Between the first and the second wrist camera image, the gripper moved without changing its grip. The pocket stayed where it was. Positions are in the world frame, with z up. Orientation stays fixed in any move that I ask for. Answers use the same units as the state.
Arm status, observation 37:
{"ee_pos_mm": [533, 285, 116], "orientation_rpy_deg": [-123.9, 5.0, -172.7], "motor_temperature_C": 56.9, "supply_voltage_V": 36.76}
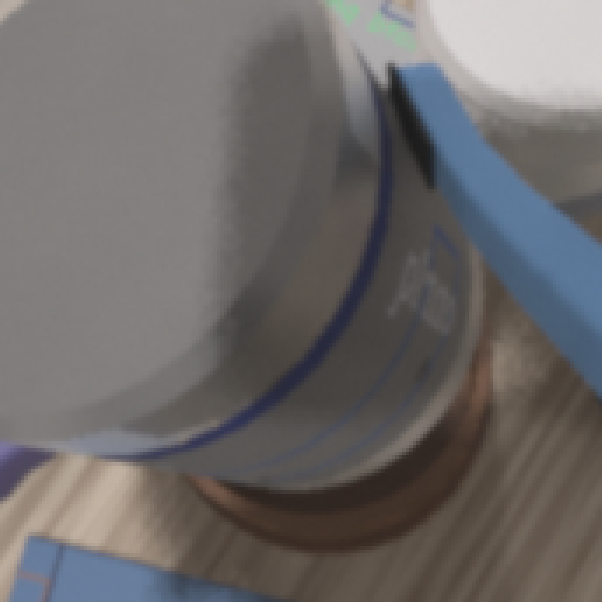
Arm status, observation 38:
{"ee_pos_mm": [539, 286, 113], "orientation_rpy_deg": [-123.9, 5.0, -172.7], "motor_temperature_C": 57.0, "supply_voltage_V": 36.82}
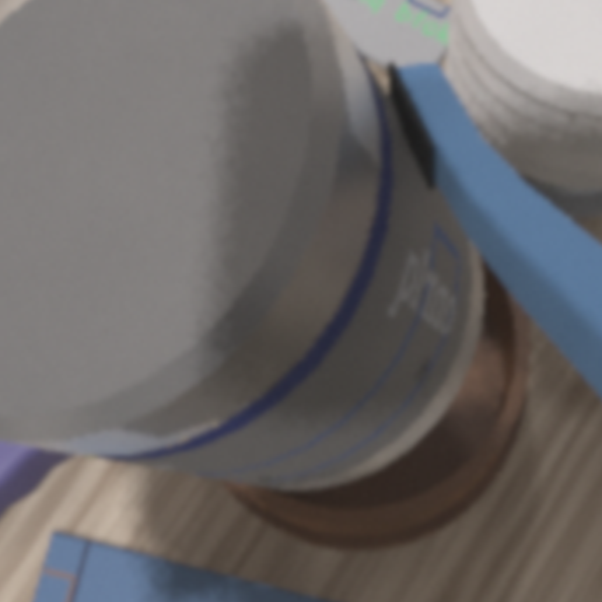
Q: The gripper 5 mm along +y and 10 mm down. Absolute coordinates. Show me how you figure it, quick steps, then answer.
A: Now at [539, 286, 113]
Move by [0, 5, -10]
x: 539 + 0 = 539
y: 286 + 5 = 291
z: 113 - 10 = 103
So: [539, 291, 103]
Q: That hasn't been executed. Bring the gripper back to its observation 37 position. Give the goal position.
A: [533, 285, 116]
